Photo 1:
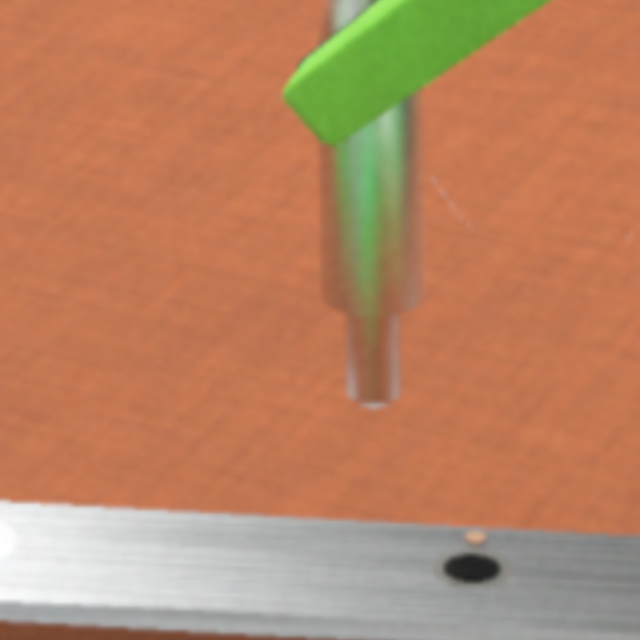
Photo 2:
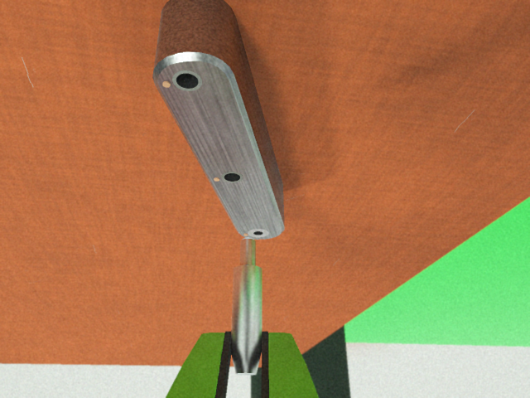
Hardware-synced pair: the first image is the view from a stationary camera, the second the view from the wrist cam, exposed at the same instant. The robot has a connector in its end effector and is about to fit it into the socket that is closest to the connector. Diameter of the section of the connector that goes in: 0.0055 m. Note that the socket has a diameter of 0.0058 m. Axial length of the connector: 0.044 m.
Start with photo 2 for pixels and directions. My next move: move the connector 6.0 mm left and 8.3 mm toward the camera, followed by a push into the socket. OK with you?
Yes. It's already straight, so go ahead.
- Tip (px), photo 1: (374, 398)
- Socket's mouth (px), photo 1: (472, 568)
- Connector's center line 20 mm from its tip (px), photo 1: (371, 207)
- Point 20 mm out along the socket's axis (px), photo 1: (474, 385)
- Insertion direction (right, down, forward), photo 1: [0.01, 0.94, 0.33]
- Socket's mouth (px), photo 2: (232, 177)
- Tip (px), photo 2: (248, 239)
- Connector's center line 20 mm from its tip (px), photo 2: (247, 295)
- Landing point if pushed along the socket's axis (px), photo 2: (248, 189)
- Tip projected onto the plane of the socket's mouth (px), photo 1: (372, 584)

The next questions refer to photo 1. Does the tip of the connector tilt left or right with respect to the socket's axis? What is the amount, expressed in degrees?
1.0° right
